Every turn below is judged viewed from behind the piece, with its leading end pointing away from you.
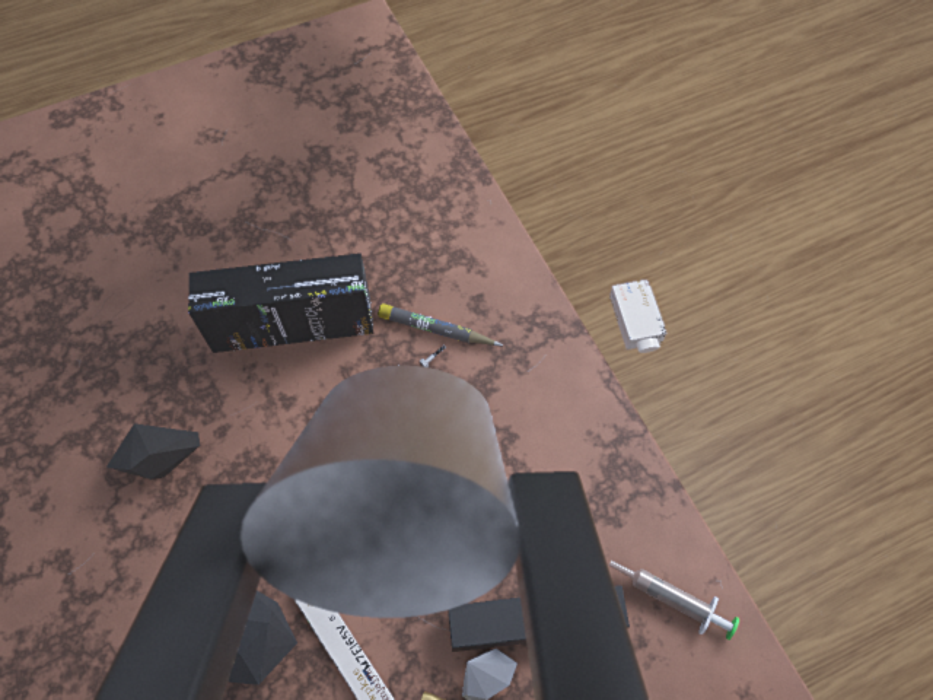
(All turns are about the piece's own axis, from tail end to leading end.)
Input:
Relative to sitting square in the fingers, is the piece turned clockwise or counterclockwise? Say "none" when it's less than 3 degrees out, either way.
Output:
clockwise
